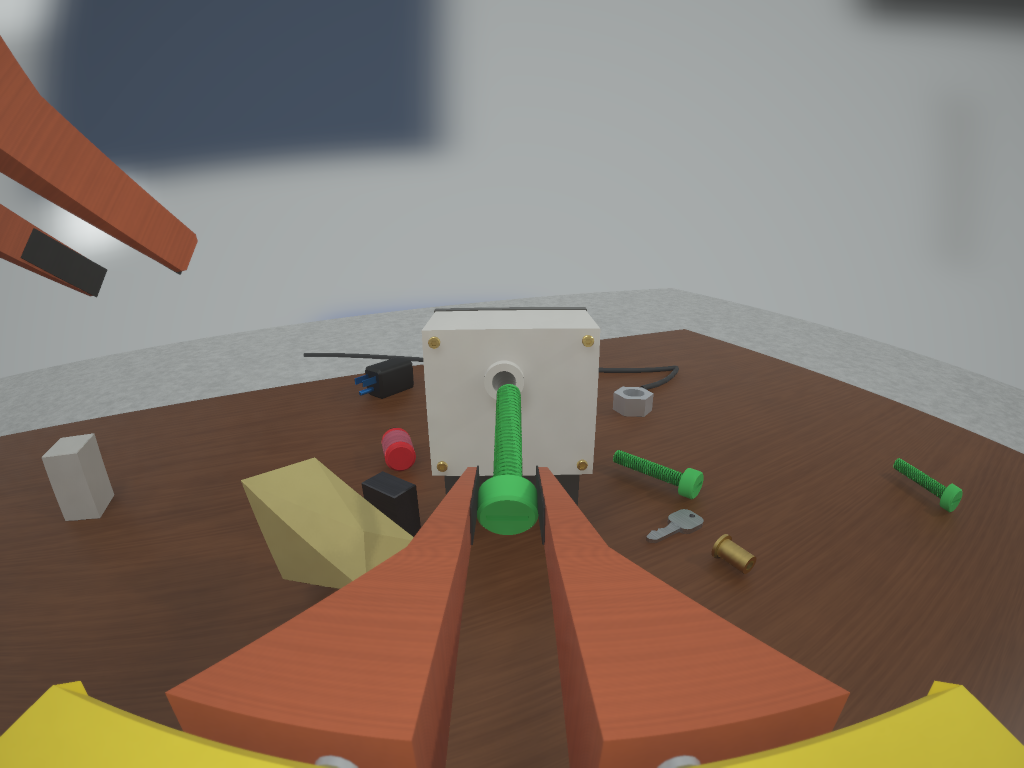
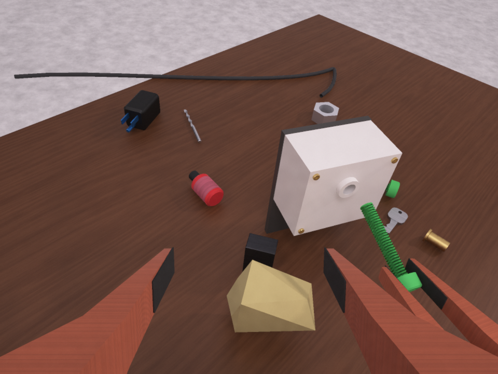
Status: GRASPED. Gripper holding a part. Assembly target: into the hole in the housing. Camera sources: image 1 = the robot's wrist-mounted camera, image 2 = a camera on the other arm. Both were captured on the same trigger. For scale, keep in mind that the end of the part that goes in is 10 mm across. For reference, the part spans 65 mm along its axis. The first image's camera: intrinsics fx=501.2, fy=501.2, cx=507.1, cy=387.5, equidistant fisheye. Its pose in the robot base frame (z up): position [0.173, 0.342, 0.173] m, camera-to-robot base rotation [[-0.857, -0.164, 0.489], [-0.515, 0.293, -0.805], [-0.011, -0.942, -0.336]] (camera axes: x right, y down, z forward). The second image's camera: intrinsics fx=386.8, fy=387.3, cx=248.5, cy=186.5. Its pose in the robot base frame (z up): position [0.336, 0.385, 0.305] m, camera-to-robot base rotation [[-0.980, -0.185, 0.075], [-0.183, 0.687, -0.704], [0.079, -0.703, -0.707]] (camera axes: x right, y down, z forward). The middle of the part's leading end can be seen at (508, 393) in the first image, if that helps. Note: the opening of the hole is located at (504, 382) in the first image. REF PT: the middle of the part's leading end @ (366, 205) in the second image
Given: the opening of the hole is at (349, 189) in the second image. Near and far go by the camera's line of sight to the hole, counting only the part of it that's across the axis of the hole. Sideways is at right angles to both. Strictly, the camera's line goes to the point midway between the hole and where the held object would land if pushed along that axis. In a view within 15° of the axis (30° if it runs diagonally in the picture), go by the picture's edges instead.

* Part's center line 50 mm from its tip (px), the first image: (507, 483)
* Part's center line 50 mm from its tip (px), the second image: (398, 270)
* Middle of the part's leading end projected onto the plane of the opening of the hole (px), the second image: (352, 187)
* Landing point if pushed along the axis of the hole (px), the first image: (508, 378)
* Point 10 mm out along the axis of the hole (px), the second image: (356, 198)
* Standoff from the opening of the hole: 19.4 mm
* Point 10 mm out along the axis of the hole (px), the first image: (503, 390)
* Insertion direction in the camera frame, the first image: [0.00, -0.34, 0.94]
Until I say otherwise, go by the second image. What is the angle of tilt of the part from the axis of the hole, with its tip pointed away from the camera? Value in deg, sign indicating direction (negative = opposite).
-12
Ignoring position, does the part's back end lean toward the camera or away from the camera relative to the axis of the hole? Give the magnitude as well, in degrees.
Away, 12°
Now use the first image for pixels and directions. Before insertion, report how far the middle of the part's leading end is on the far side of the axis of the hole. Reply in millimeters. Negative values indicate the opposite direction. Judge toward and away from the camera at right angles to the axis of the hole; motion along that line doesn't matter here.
-2.1
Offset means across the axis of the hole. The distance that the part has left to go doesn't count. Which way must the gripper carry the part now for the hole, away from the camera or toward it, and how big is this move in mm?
Away from the camera, 2.1 mm.
